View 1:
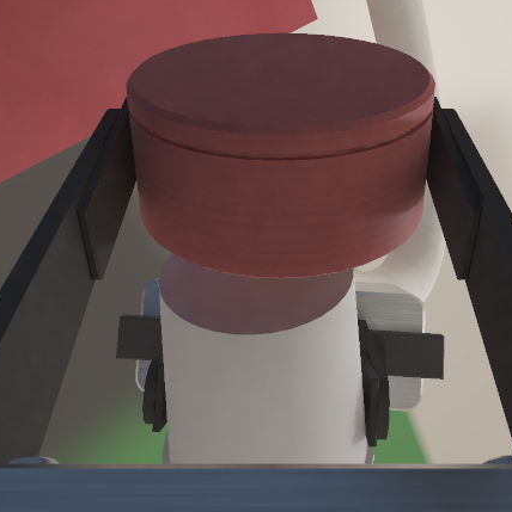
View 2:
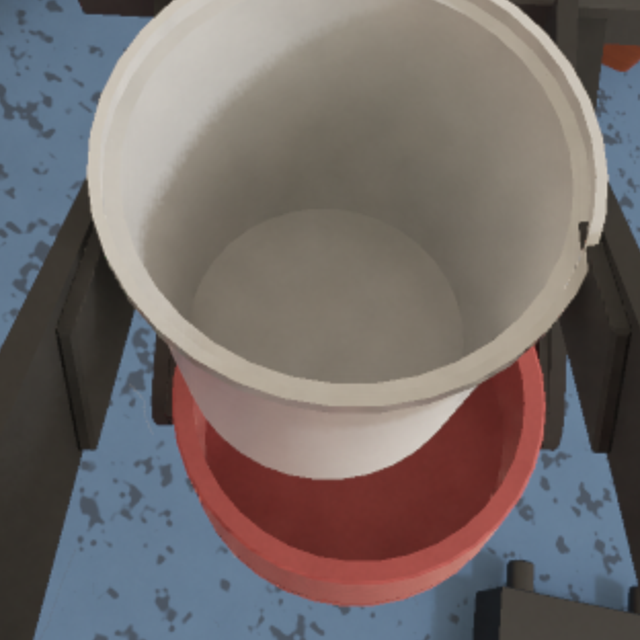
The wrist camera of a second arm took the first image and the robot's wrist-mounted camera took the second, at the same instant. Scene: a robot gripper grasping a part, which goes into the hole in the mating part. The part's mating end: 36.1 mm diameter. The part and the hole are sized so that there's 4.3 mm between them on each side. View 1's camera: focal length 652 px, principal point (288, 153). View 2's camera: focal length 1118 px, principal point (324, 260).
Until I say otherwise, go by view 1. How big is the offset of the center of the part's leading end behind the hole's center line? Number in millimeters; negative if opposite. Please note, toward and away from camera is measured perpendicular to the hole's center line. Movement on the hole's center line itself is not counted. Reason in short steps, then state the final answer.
View 1: leading end at (256, 269), hole at (281, 197)
View 2: leading end at (325, 335), hole at (358, 392)
Let g be the gap along the axis, d the offset away from view 1's camera, and s the offset to the right in view 1
s ≈ -4.8 mm
In view 1 it looks 13.5 mm out along the axis: 0.88 g - 0.48 d - 0.01 s = 13.5
In view 2 it looks 6.5 mm out along the axis: 0.29 g - 0.96 d + 0.03 s = 6.5
Solving: g = 13.8 mm, d = -2.8 mm
Final answer: -2.8
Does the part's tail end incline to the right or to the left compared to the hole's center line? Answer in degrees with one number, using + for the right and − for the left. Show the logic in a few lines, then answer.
Leading end at (256, 269)
30 mm back along its center line: (265, 390)
If it were straight, that would be at (259, 390)
The difference has a component of 5.3 px to the right
At about 4.87 px/mm, that's 5.3 / 4.87 = 1.1 mm
Its tail end leans asin(1.1 / 30) = 2° that way, so its leading end points to the left
Final answer: +2
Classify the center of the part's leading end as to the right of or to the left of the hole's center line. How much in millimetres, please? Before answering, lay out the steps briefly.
Leading end at (256, 269), hole at (281, 197)
Gap along the axis ≈ 13.9 mm
Pushed straight in, it lands at (254, 204)
Its miss has a component of 26.9 px to the left
Scale that way ≈ 5.58 px/mm
Offset = 26.9 / 5.58 = 4.8 mm
Final answer: 4.8 mm left
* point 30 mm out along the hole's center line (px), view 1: (282, 328)
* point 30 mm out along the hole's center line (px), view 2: (368, 311)
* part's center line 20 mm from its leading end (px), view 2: (334, 272)
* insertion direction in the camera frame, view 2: [-0.01, 0.40, 0.92]
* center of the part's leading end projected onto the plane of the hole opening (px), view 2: (325, 370)
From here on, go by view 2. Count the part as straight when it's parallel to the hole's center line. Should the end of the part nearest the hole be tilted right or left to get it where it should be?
right
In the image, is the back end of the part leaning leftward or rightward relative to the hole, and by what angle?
Rightward, 2°
